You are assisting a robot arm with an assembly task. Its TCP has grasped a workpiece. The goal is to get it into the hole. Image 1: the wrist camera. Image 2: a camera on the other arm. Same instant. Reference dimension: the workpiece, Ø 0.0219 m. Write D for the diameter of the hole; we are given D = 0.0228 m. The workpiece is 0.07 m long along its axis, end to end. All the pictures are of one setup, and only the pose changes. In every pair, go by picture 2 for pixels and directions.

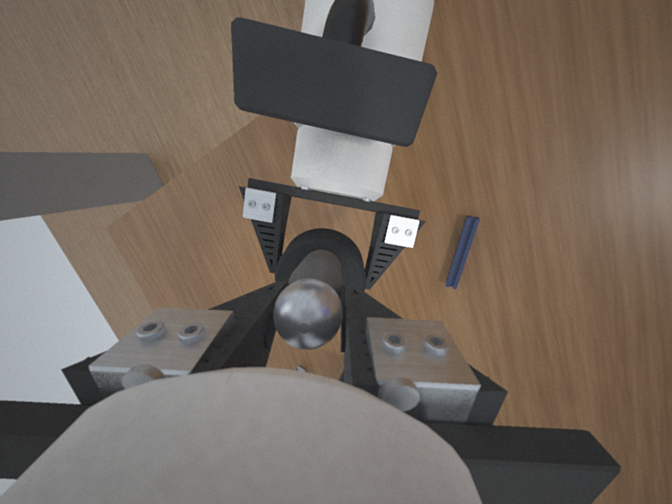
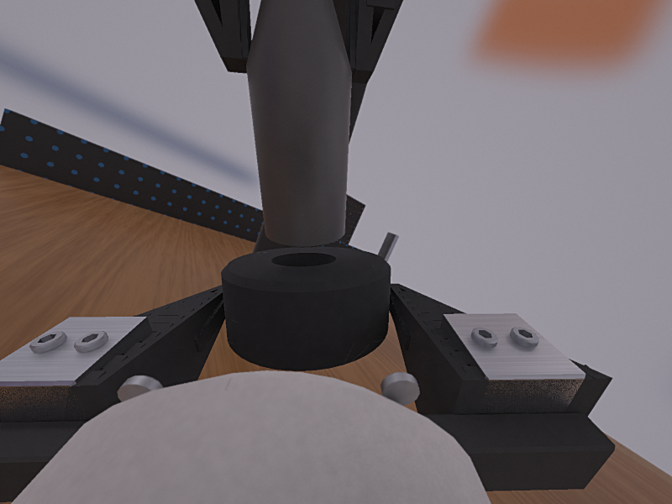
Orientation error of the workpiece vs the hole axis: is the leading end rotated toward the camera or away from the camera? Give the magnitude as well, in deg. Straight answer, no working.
away, 15 deg

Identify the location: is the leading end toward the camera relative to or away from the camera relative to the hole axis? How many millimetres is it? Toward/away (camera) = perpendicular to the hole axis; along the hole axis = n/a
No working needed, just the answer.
toward, 15.8 mm

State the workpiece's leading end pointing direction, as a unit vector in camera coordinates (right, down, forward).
[-0.03, 0.90, 0.44]

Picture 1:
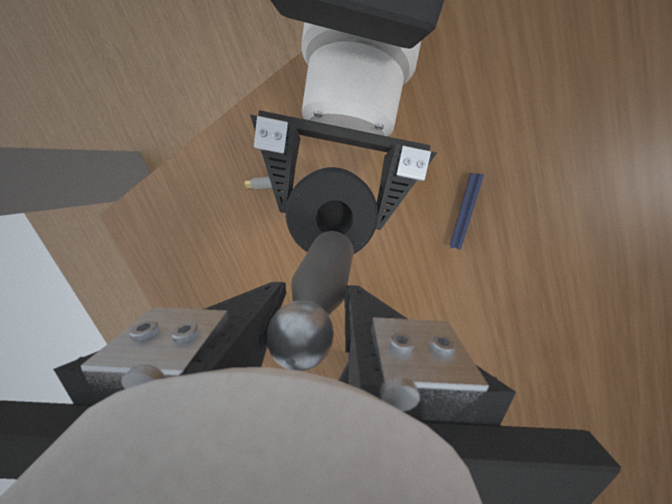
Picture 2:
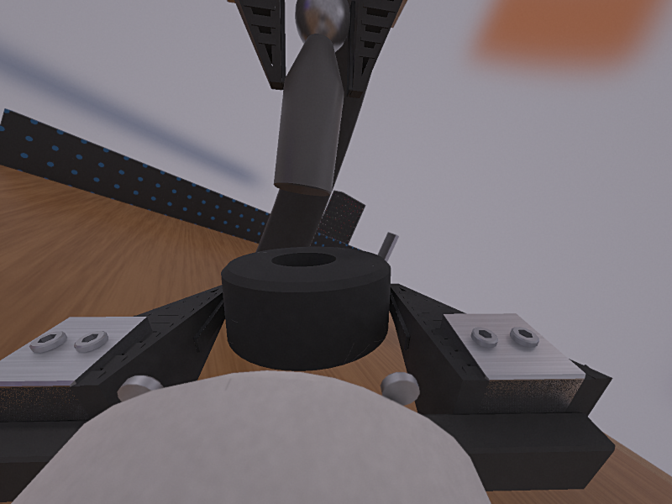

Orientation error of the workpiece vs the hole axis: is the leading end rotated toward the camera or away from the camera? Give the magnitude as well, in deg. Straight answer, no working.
toward, 4 deg

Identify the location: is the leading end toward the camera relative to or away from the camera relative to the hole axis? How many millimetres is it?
away, 10.9 mm

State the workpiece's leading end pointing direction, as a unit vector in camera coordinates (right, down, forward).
[-0.13, 0.99, 0.10]

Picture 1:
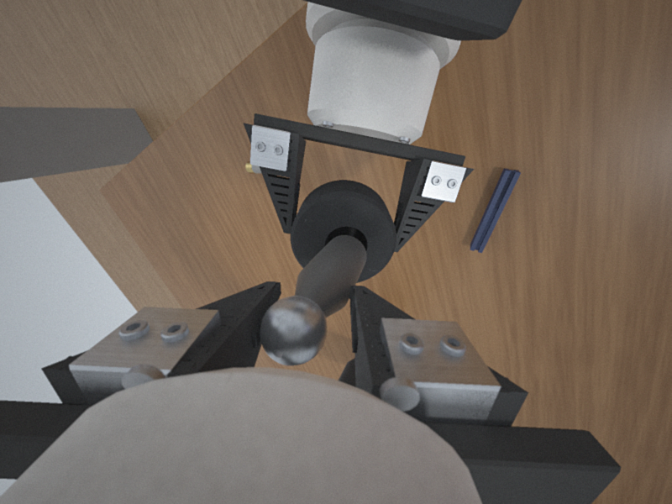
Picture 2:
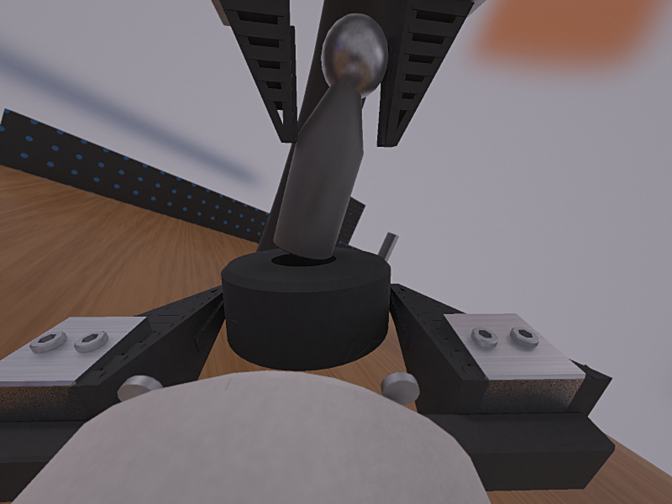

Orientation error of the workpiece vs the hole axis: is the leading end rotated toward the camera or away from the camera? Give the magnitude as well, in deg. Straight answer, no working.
away, 8 deg

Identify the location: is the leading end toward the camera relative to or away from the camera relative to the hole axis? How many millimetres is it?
away, 3.3 mm

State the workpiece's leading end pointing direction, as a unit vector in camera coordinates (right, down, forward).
[-0.29, 0.92, 0.27]

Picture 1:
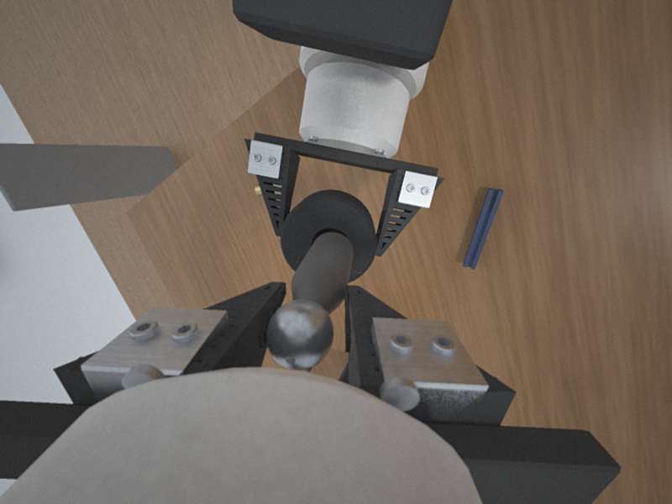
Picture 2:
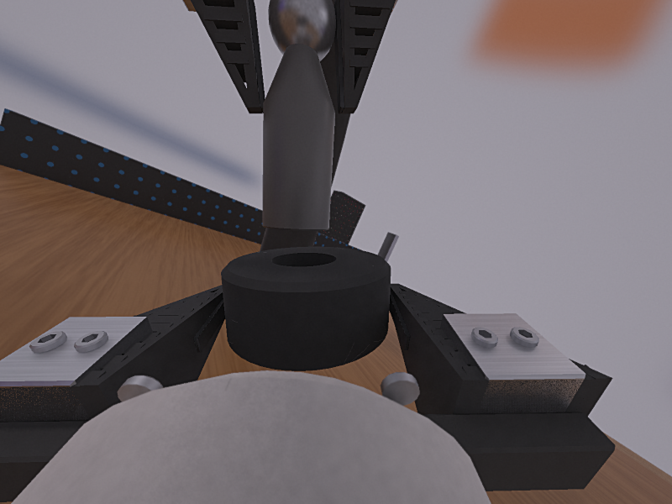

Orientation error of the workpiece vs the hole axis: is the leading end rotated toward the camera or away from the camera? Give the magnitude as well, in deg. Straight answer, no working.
toward, 1 deg

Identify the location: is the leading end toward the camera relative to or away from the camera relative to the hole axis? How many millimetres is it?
toward, 2.1 mm

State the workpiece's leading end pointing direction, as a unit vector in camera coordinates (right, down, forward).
[-0.06, 0.99, 0.16]

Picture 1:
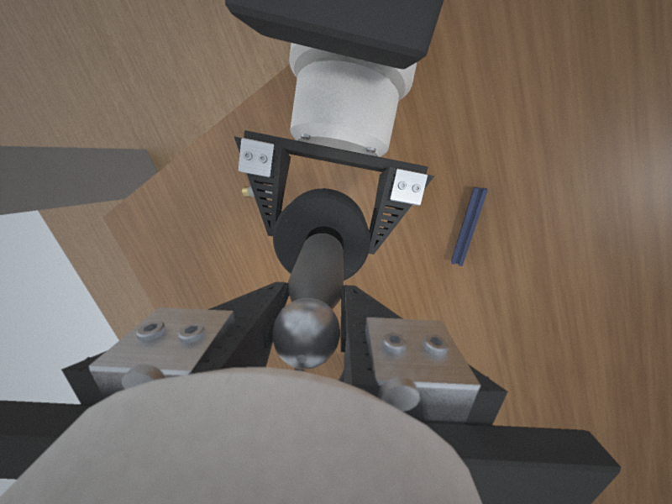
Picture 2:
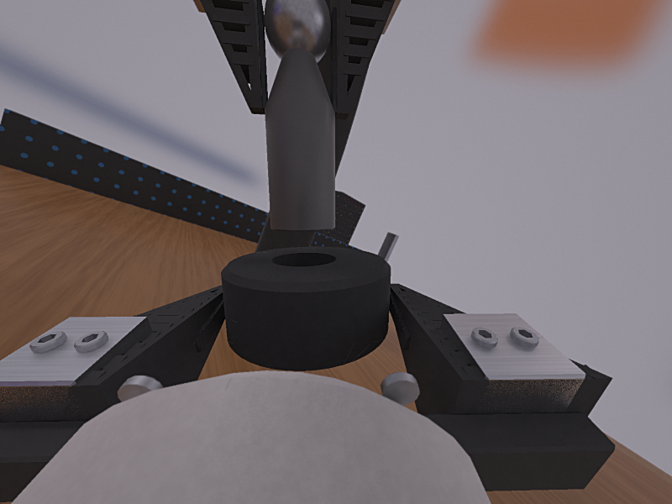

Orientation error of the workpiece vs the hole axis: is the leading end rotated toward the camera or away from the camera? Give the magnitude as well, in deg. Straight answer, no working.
0 deg

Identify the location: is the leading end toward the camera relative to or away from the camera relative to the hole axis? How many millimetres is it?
0.0 mm

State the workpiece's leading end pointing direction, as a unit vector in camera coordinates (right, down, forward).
[0.00, 0.98, 0.19]
